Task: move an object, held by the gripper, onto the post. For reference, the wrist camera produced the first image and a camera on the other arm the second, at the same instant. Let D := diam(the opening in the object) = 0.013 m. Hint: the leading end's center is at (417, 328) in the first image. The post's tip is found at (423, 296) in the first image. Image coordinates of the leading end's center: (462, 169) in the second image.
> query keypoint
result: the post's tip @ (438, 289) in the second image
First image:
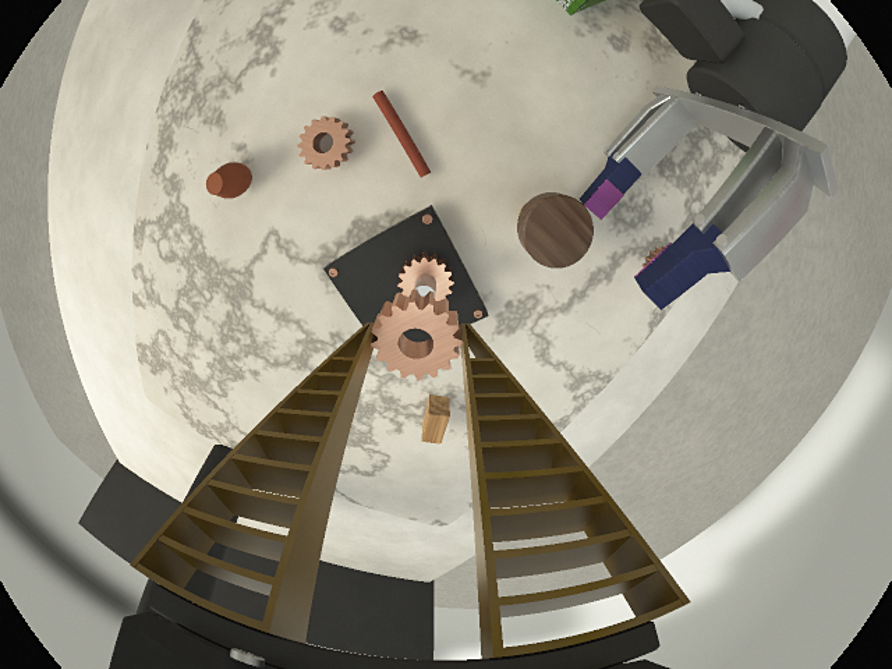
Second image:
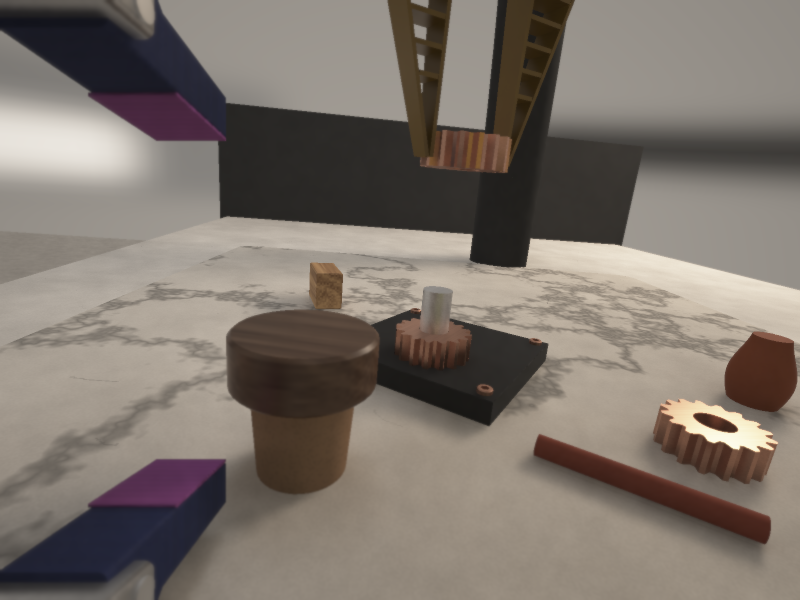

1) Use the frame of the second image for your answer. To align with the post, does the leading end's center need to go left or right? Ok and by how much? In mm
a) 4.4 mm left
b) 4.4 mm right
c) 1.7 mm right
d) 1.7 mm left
a

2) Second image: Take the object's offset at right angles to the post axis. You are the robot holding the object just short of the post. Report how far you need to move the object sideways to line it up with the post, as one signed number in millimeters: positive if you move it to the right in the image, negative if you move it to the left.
-4.4 mm

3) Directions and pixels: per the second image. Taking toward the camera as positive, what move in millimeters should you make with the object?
-6.5 mm

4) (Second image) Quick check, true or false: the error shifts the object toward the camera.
True
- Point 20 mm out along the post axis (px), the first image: (421, 312)
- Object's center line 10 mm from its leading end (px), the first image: (416, 341)
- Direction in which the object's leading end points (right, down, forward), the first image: [-0.01, -0.51, 0.86]
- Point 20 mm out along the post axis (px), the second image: (443, 243)
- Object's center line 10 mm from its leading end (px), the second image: (465, 141)
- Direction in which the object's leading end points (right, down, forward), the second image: [-0.08, 0.96, 0.26]
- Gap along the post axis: 49.6 mm
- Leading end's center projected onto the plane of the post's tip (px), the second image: (448, 294)
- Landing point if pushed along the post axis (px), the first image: (424, 282)

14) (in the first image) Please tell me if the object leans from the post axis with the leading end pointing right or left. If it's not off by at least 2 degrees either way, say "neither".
neither

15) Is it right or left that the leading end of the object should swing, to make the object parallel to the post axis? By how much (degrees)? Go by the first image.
0 degrees
